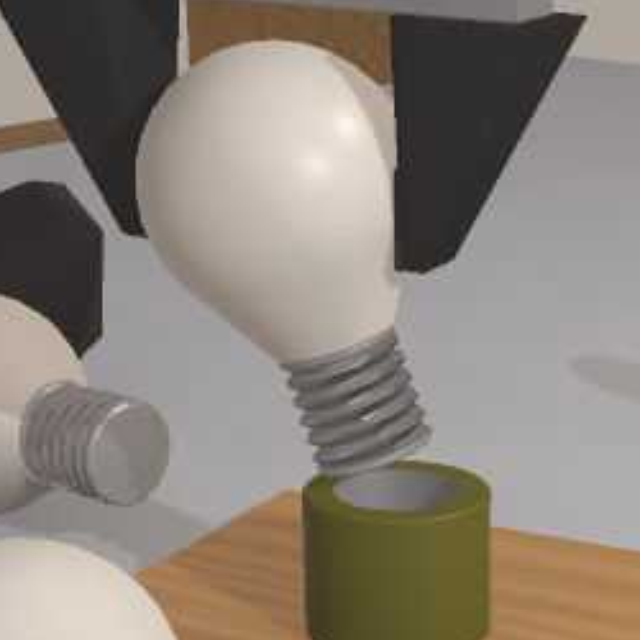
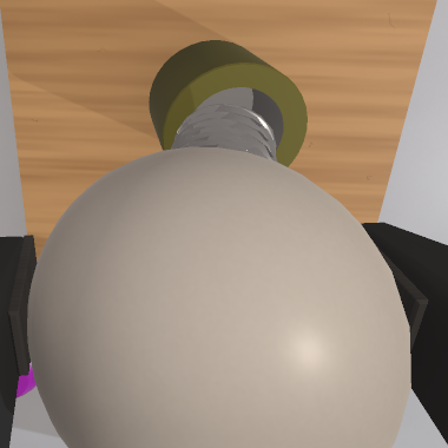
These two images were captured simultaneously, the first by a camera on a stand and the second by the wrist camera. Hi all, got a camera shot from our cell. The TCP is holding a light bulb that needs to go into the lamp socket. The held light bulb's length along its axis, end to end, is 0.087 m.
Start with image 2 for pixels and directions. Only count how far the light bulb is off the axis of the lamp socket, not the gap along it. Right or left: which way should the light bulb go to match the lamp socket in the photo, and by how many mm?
Right, 5 mm
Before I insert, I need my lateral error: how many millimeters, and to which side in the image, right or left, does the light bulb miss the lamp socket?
5 mm, left
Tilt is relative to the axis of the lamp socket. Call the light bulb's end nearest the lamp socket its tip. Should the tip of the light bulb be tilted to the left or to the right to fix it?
The tip should be tilted to the left.
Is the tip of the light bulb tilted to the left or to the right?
The tip is tilted to the right.
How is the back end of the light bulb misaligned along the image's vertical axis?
Tilted down
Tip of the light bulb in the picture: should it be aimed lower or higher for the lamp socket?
lower
